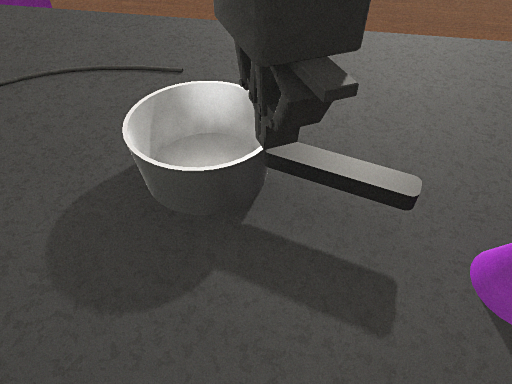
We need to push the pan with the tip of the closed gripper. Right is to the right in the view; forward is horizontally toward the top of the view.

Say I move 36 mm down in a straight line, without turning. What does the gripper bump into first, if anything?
Nothing
